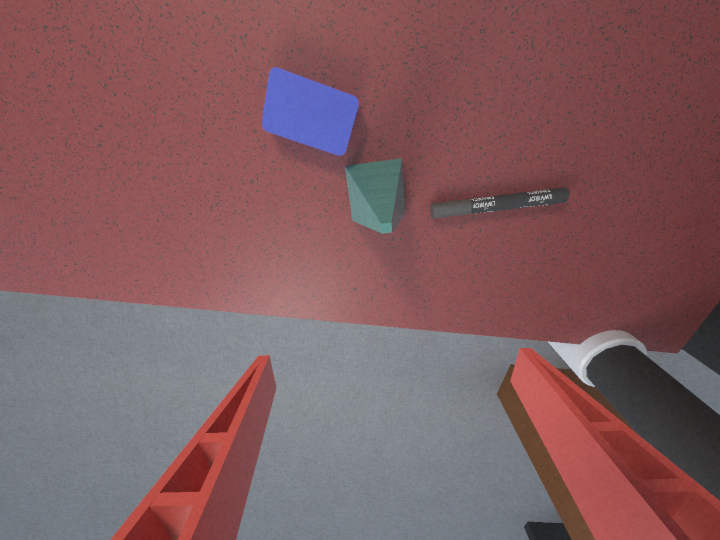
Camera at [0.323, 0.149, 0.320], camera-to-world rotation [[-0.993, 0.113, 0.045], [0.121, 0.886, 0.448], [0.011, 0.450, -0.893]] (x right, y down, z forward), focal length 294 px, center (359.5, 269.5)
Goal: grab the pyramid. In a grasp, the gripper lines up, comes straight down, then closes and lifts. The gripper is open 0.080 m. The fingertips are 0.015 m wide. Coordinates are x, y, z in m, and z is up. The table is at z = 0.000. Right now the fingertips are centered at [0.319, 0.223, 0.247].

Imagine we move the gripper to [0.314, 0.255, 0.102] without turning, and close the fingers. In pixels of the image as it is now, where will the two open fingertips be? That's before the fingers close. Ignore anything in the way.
[333, 264] and [431, 262]

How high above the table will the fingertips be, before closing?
0.102 m

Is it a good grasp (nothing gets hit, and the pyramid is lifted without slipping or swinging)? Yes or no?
No

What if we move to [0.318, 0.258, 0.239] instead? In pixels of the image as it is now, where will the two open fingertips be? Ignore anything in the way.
[304, 417] and [499, 412]

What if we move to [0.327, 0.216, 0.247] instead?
[244, 358] and [493, 350]

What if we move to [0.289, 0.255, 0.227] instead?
[372, 383] and [556, 377]
